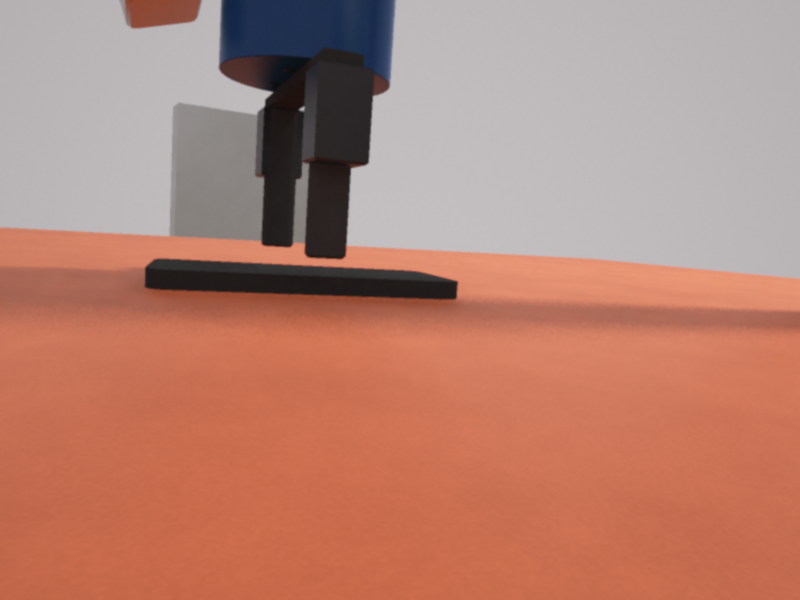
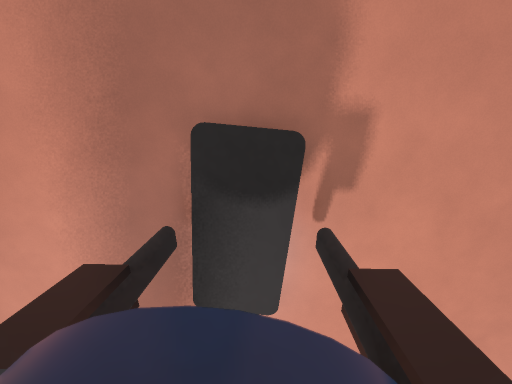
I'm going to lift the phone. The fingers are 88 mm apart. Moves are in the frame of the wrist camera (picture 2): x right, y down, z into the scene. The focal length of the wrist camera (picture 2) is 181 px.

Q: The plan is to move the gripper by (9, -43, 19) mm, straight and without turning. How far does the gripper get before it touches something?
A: About 27 mm

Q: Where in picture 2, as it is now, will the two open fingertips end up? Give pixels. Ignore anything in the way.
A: (199, 172) and (319, 172)

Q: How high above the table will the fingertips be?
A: -14 mm

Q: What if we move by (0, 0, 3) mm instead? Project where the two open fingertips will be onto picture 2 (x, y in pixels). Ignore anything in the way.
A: (179, 236) and (313, 237)

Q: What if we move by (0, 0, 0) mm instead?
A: (177, 237) and (315, 239)
